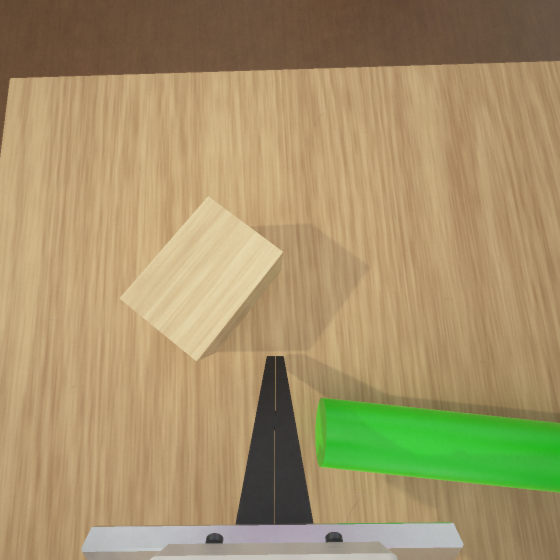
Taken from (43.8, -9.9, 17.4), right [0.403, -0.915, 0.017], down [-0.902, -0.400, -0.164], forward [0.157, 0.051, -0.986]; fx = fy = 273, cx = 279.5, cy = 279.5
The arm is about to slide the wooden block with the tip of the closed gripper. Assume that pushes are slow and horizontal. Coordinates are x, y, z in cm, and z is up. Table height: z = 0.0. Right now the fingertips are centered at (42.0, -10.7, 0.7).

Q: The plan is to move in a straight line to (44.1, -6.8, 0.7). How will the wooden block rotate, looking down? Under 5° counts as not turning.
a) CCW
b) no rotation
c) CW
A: b

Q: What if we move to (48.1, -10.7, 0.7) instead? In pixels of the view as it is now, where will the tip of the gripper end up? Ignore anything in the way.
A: (315, 267)

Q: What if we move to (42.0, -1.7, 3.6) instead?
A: (111, 293)

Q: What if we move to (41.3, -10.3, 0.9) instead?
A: (264, 368)
